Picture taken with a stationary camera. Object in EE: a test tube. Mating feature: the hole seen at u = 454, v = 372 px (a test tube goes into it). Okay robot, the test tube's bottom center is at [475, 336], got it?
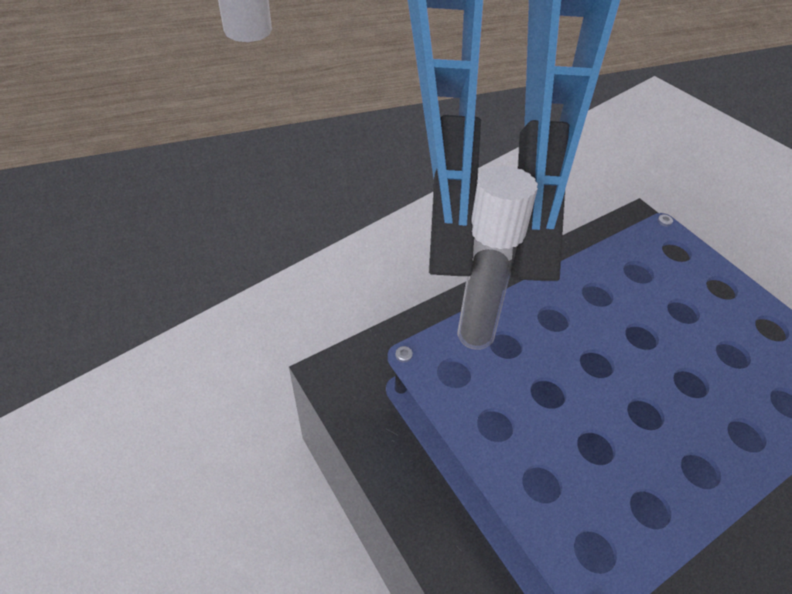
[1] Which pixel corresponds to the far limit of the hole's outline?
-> [457, 358]
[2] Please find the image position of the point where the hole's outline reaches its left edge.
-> [437, 368]
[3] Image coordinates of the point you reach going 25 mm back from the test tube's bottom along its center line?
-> [489, 271]
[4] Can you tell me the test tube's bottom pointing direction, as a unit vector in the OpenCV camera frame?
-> [-0.04, 0.70, 0.71]
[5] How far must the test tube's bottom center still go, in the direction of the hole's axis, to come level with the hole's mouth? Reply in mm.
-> 39.9 mm
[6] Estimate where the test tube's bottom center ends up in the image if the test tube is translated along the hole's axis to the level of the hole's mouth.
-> [458, 405]
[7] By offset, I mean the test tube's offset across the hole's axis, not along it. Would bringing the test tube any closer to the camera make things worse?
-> Yes
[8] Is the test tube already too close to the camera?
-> Yes
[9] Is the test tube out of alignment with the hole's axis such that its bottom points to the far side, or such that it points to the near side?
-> Near side
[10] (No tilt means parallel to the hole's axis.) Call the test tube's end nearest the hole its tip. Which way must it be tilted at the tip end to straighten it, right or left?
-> left
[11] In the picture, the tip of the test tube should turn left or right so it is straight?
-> left
